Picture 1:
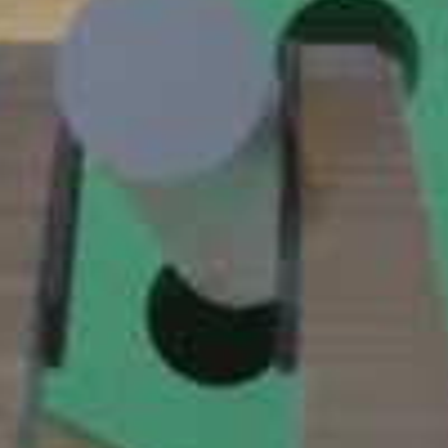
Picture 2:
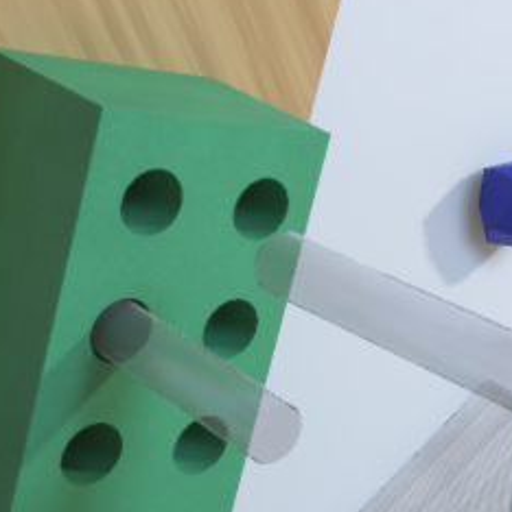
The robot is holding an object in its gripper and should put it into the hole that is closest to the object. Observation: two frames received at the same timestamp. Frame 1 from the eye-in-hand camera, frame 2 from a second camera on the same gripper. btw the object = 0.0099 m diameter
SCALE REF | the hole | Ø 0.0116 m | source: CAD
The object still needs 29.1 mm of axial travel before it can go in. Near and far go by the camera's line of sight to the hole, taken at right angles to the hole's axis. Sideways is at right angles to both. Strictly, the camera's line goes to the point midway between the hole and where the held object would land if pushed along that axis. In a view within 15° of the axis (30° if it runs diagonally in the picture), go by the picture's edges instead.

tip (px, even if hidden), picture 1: [240, 236]
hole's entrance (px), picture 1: [219, 313]
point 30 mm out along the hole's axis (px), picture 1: [230, 279]
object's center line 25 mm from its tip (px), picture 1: [220, 195]
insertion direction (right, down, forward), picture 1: [-0.02, 0.16, 0.99]
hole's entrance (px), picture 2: [152, 202]
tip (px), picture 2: [278, 261]
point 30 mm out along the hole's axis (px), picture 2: [265, 267]
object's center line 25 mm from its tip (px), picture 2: [384, 310]
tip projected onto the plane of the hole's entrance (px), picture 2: [169, 199]
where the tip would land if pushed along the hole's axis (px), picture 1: [228, 273]

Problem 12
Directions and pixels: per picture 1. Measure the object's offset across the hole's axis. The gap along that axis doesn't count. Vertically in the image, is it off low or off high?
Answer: High

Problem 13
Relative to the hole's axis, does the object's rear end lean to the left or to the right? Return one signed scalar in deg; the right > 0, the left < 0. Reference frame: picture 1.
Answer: -5

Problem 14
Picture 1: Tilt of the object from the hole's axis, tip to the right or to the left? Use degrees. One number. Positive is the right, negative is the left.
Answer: 5

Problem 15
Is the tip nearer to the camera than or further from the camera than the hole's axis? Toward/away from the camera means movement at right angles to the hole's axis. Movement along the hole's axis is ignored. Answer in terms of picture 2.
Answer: further

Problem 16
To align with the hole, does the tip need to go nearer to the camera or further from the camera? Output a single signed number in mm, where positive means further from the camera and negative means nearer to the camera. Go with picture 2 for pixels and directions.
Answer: -2.6
